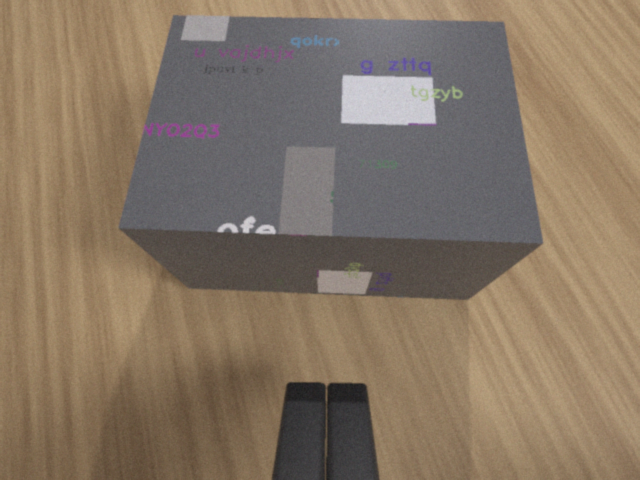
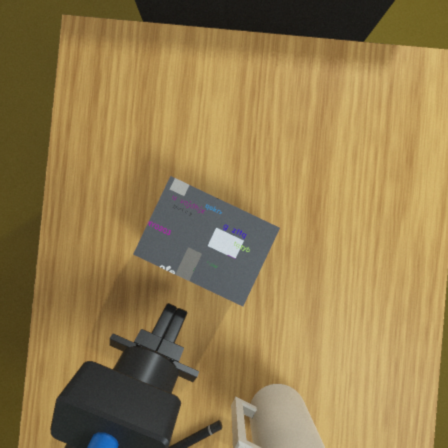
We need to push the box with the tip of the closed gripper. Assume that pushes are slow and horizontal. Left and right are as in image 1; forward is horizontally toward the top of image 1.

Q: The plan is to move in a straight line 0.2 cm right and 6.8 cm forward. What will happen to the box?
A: It slides along with almost no turn.

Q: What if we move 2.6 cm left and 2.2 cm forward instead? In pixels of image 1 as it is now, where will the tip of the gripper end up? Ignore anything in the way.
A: (253, 328)

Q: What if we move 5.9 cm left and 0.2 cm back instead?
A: (149, 402)

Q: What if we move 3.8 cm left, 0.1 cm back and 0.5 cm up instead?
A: (208, 397)

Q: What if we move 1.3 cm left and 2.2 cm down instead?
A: (291, 396)
